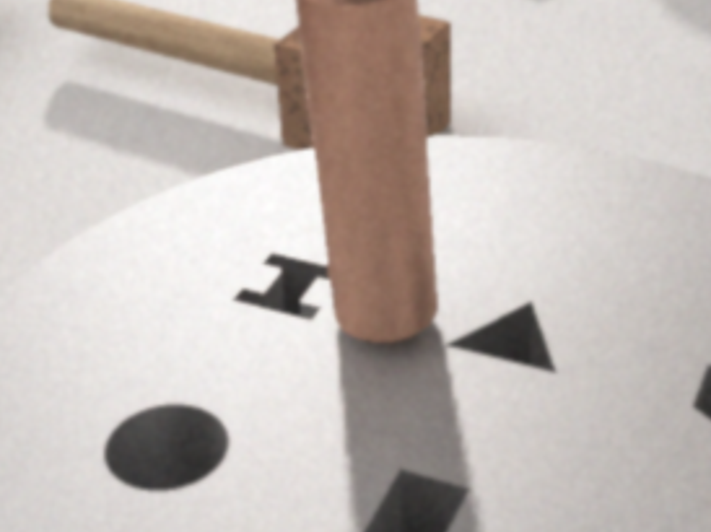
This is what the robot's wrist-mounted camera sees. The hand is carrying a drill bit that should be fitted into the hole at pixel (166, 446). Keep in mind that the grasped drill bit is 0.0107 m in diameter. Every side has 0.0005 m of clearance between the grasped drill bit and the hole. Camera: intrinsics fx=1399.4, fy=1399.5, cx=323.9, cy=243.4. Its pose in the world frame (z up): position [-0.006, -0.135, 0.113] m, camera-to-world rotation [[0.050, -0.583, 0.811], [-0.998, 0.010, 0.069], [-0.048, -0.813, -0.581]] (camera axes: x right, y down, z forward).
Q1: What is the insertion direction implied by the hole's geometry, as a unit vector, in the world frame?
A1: [0.00, 0.00, -1.00]
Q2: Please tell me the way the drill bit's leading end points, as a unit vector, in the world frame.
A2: [0.00, -0.05, -1.00]
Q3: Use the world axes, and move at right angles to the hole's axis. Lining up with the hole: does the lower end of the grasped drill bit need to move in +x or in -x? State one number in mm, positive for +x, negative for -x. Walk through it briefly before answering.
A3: Move right ≈ -22.3 mm, along [0.13, -0.99, 0.00]
Move away from the camera ≈ -15.8 mm, along [0.99, 0.13, 0.00]
x: -22.3 × 0.13 + -15.8 × 0.99 = -18.5 mm
Answer: -18.5
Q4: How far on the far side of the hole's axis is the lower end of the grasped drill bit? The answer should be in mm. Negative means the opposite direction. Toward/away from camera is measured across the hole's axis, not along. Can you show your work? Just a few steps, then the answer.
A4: Leading end at (386, 315), hole at (166, 446)
Gap along the axis ≈ 0.4 mm
Pushed straight in, it lands at (386, 318)
Its miss has a component of 106.7 px away from the camera
Scale that way ≈ 6.75 px/mm
Offset = 106.7 / 6.75 = 15.8 mm
Answer: +15.8
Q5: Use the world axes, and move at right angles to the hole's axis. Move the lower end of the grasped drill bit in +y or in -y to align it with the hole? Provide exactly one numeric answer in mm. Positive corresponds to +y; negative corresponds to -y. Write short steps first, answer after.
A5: Move right ≈ -22.3 mm, along [0.13, -0.99, 0.00]
Move away from the camera ≈ -15.8 mm, along [0.99, 0.13, 0.00]
y: -22.3 × -0.99 + -15.8 × 0.13 = 20.0 mm
Answer: +20.0
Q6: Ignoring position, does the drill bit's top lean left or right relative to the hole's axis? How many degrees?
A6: 3 degrees left
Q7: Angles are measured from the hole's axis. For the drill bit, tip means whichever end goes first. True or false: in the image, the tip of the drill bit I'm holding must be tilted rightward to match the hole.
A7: False
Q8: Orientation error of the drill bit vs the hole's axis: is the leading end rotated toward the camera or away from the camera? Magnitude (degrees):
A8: 0 degrees
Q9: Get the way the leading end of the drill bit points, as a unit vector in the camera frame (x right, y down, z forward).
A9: [0.10, 0.81, 0.58]
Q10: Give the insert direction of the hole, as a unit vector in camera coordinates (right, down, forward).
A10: [0.05, 0.81, 0.58]
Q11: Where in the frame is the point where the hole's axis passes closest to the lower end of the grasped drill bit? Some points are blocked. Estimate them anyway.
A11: (166, 443)
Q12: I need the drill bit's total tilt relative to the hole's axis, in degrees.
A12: 3
